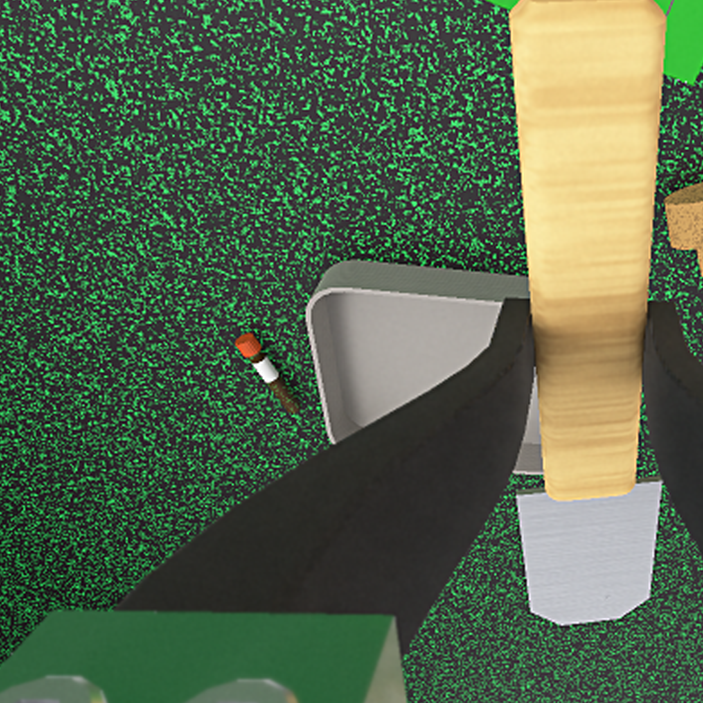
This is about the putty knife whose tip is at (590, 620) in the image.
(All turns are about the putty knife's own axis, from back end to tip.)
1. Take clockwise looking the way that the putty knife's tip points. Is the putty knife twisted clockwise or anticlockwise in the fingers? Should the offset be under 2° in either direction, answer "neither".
anticlockwise
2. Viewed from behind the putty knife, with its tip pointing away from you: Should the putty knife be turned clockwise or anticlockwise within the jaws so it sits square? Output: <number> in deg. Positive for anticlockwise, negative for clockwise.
-8
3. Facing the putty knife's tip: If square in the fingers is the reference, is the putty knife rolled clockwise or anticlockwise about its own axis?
clockwise
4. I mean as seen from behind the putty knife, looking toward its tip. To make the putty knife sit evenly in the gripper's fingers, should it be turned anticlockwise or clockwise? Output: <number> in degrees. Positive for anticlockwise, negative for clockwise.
-8
